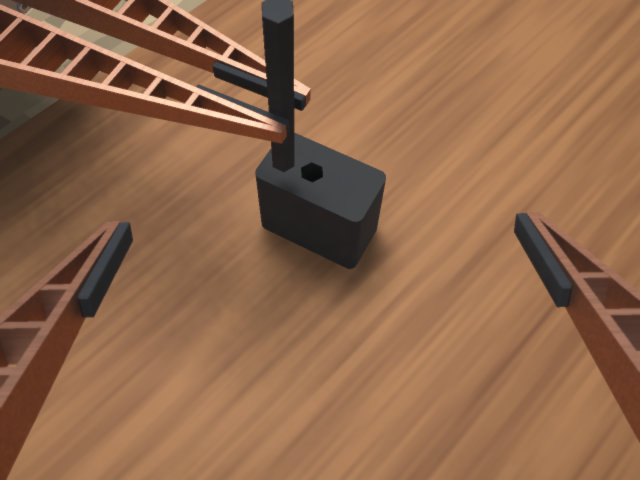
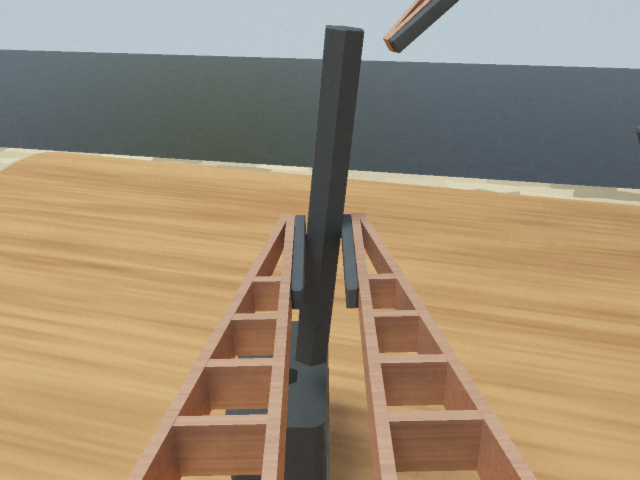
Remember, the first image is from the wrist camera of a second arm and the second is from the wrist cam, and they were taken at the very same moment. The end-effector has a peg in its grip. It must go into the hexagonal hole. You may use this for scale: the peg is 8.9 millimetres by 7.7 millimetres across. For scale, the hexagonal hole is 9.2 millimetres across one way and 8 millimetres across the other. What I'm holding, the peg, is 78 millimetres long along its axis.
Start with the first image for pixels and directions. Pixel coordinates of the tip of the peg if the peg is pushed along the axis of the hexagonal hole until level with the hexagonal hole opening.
[284, 180]

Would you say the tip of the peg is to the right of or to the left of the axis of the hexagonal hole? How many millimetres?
10.3 mm left

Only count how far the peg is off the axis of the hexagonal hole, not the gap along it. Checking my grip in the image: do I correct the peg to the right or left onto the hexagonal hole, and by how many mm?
Right, 10.3 mm

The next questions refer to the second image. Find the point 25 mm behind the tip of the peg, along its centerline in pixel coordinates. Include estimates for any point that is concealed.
[320, 266]

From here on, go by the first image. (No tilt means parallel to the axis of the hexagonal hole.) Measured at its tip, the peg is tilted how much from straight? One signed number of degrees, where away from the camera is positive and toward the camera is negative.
+8°

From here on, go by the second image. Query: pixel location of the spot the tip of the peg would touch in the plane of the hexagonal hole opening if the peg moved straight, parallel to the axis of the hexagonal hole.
[312, 394]

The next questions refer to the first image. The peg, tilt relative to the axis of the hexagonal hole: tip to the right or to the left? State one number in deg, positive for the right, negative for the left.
-1

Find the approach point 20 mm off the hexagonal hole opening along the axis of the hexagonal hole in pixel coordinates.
[312, 138]

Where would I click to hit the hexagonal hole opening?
[312, 172]

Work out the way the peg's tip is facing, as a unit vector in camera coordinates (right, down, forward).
[-0.03, 0.36, 0.93]

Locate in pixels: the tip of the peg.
[283, 161]

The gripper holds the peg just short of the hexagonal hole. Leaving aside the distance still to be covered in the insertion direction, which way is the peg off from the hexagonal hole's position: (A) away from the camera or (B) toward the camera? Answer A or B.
B

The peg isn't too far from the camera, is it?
No, it isn't.

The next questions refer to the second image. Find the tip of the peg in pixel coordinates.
[310, 356]

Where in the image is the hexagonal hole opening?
[282, 376]

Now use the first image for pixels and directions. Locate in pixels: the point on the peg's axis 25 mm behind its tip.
[281, 124]

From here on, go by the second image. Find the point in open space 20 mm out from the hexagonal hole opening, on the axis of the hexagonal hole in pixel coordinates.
[278, 313]

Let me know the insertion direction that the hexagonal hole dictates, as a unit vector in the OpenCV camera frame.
[0.02, 0.88, 0.47]
